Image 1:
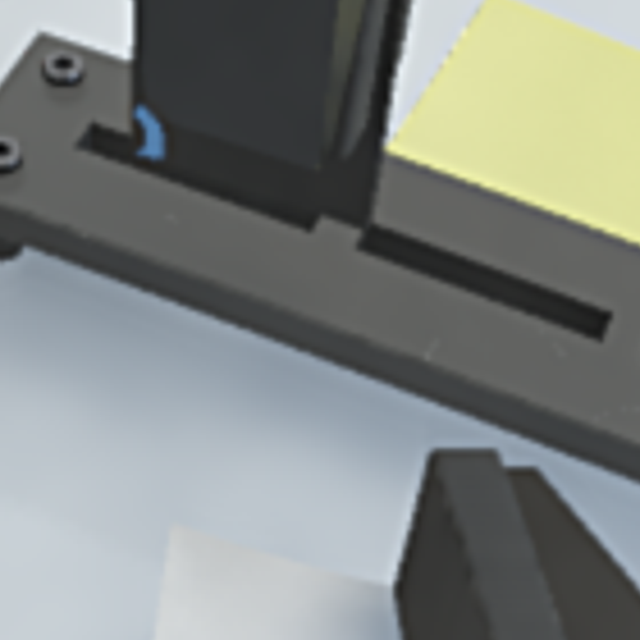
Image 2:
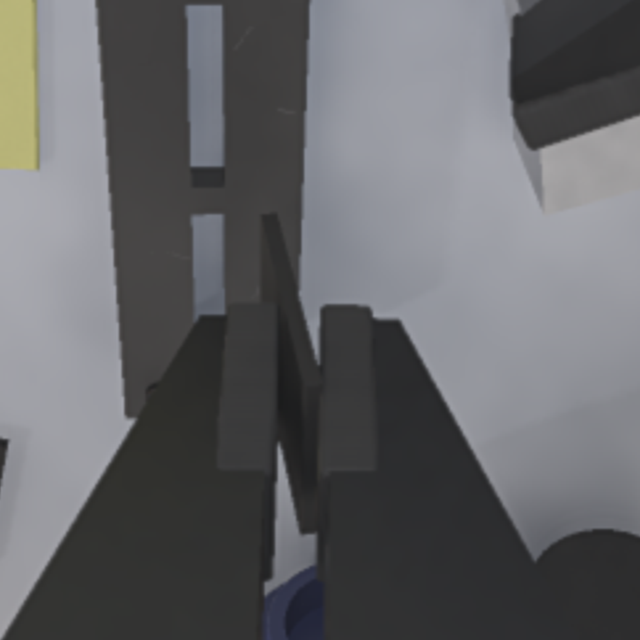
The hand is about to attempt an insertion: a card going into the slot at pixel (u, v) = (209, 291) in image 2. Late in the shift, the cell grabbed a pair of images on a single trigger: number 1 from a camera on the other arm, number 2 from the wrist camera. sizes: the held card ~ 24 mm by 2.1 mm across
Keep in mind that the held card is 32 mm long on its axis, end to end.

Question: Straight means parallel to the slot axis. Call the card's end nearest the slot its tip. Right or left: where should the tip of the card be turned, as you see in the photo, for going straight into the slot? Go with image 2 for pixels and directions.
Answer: right
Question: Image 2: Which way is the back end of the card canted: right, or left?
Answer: It's canted right.
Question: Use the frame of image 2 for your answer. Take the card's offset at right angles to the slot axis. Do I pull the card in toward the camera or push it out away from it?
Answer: Push it out away from the camera, 7.5 mm.
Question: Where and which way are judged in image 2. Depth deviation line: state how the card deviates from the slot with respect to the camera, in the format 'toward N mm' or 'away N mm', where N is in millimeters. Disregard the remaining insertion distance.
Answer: toward 7.5 mm
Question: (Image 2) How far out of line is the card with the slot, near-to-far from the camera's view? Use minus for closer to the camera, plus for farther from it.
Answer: -7.5 mm
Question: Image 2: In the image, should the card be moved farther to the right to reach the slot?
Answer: No
